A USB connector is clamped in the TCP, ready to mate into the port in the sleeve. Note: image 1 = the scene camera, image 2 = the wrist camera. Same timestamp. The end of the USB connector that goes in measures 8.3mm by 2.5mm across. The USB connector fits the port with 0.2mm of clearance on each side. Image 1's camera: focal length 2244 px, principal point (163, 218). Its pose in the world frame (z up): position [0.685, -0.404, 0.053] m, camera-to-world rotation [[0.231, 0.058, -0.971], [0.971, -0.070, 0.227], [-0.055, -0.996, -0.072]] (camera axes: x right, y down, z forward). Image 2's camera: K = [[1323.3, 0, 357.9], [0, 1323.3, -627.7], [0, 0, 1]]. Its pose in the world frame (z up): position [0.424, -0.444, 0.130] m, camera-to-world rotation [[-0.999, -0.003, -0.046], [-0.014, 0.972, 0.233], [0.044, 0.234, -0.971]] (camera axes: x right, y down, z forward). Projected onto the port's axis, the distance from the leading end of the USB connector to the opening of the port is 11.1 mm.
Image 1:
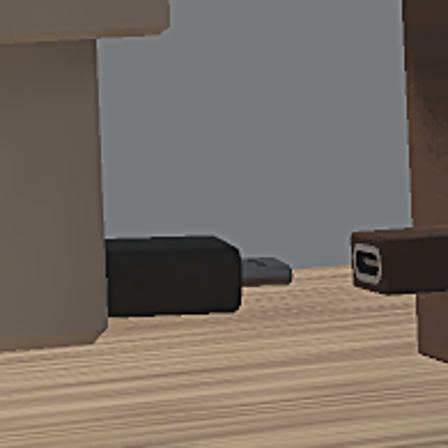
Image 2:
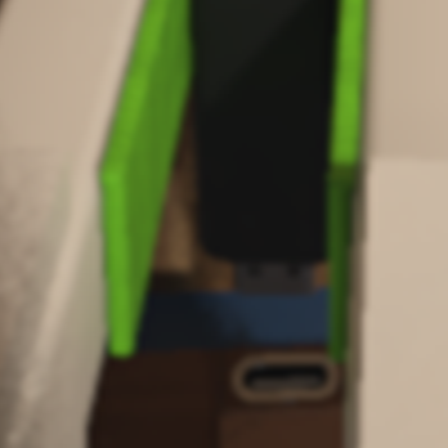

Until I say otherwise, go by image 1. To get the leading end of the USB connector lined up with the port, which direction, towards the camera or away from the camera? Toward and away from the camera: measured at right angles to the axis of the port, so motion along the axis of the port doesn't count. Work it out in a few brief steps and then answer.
Image 1: leading end at (282, 271), port at (367, 263)
Image 2: leading end at (275, 285), port at (285, 377)
Let g be the gap along the axis, d the offset away from image 1's camera, and s the offset downward in image 1
s ≈ 0.1 mm
In image 1 it looks 10.2 mm out along the axis: 0.95 g + 0.32 d = 10.2
In image 2 it looks -0.9 mm across the axis (right is positive): 1.0 d - 0.08 s = -0.9
Solving: g = 11.0 mm, d = -0.9 mm
Final answer: Away

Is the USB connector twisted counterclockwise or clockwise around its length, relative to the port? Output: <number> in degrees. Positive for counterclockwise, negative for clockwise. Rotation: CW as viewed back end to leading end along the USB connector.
-4

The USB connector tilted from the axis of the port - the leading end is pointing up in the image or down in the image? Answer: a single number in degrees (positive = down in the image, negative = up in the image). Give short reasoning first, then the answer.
Leading end at (282, 271)
20 mm back along its center line: (121, 277)
If it were straight, that would be at (121, 283)
The difference has a component of 6.6 px up in the image
At about 8.45 px/mm, that's 6.6 / 8.45 = 0.8 mm
Its back end leans asin(0.8 / 20) = 2° that way, so its leading end points down in the image
Final answer: 2

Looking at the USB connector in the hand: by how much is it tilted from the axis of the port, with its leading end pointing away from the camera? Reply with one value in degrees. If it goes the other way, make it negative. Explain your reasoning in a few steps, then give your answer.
Leading end at (282, 271)
20 mm back along its center line: (121, 277)
If it were straight, that would be at (121, 283)
The difference has a component of 0.5 px towards the camera
At about 1.81 px/mm, that's 0.5 / 1.81 = 0.3 mm
Its back end leans asin(0.3 / 20) = 1° that way, so its leading end points away from the camera
Final answer: 1

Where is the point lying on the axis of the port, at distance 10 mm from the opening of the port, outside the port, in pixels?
(288, 269)

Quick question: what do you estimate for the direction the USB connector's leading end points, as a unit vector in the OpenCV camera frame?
[0.97, -0.03, 0.25]

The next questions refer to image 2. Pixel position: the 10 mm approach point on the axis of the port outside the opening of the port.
(285, 294)

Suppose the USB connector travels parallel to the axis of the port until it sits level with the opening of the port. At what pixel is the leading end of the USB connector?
(276, 377)

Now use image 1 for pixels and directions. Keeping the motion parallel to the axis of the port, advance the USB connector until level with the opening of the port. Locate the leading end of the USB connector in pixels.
(369, 264)

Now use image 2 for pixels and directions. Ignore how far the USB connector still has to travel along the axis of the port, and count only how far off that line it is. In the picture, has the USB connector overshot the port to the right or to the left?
It has overshot to the left.
